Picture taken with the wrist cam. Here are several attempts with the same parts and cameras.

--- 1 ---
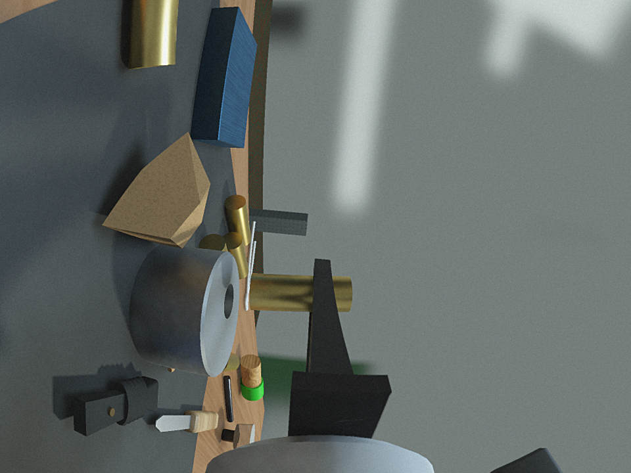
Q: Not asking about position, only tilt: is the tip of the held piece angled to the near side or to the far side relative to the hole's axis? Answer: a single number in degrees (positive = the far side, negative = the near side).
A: -4
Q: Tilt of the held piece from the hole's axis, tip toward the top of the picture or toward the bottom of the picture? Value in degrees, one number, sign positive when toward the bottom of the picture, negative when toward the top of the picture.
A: +4

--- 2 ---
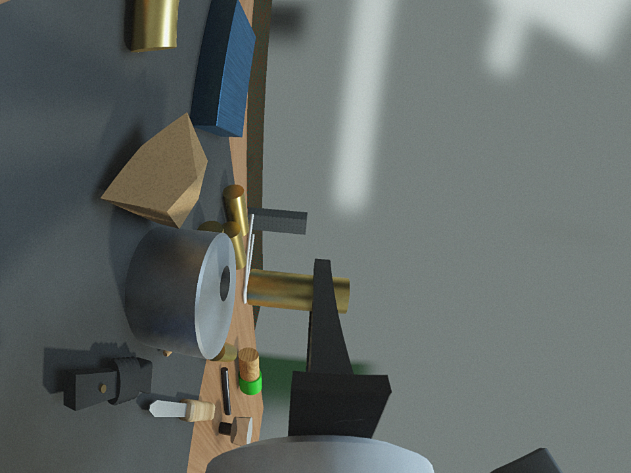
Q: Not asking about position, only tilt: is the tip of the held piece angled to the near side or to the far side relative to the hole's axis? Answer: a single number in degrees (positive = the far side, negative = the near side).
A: 0
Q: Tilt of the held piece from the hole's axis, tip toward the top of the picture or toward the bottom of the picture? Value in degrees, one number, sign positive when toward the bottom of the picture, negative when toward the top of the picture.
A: 0

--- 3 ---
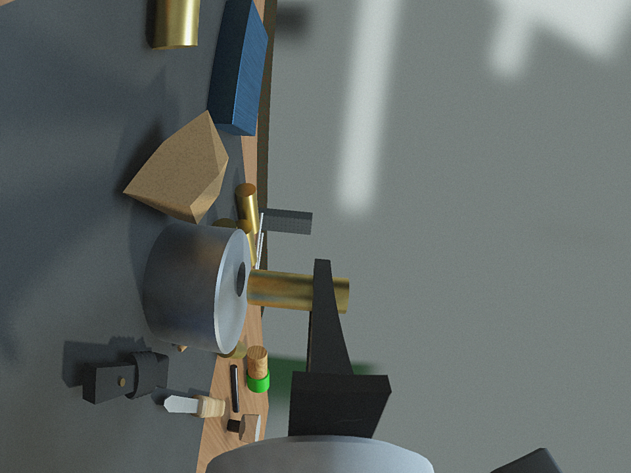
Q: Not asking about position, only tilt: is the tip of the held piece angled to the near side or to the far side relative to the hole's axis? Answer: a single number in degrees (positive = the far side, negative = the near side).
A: 0
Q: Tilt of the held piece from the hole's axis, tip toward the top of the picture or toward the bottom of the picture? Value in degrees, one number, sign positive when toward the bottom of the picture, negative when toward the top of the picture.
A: 0

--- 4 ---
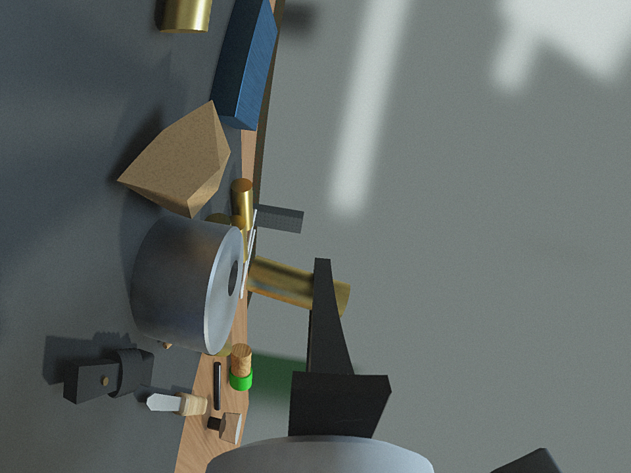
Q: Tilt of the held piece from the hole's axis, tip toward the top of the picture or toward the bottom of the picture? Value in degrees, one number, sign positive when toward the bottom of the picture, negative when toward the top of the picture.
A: -8

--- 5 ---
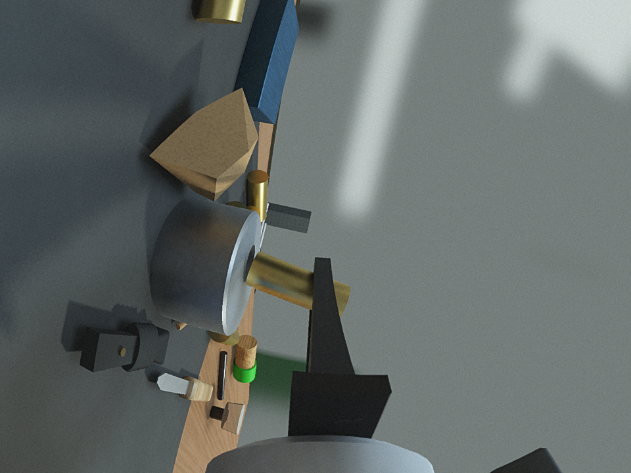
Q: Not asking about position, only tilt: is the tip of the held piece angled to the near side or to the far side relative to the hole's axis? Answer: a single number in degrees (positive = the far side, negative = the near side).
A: -1
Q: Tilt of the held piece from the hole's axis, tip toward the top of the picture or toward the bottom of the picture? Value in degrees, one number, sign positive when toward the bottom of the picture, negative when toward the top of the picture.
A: -9

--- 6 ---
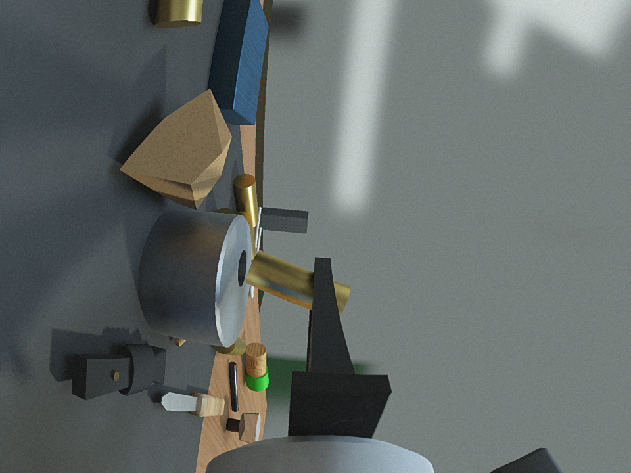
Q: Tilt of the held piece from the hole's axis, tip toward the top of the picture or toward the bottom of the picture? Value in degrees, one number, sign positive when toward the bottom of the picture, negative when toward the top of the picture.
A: -17

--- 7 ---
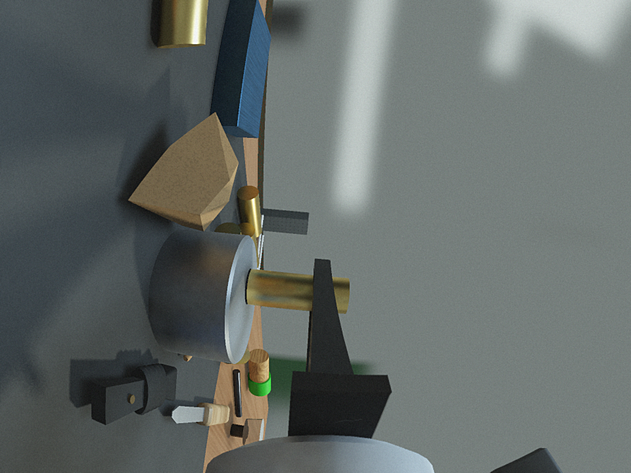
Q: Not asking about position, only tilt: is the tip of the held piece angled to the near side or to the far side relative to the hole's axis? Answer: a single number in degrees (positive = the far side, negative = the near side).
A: 0
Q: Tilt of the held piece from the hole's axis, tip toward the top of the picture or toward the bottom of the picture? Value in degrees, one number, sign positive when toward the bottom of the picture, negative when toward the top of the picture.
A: 0
